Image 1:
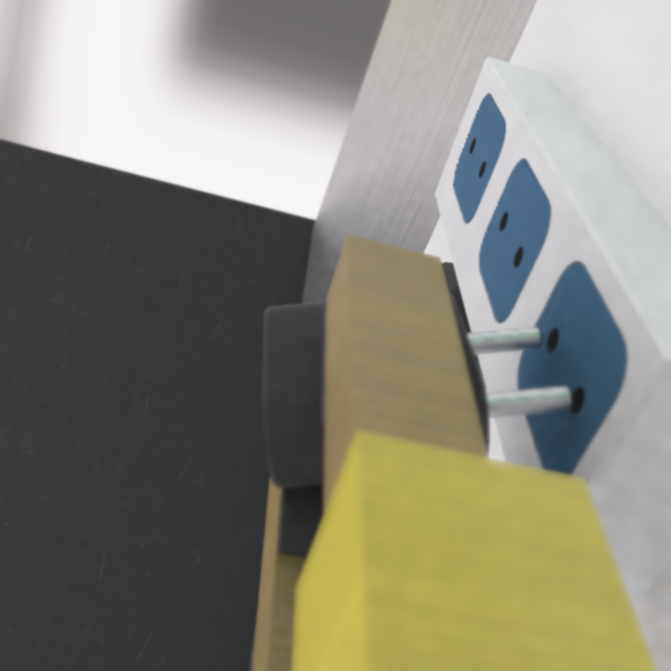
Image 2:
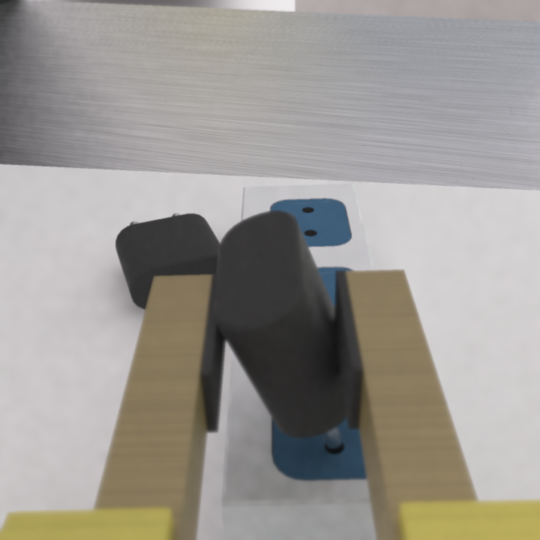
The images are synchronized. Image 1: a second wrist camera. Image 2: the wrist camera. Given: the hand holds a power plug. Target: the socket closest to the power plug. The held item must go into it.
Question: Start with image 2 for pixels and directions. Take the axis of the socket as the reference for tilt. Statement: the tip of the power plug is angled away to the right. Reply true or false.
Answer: true
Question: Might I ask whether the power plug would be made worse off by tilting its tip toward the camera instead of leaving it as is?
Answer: No
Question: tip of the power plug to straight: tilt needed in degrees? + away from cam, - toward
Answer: -6°
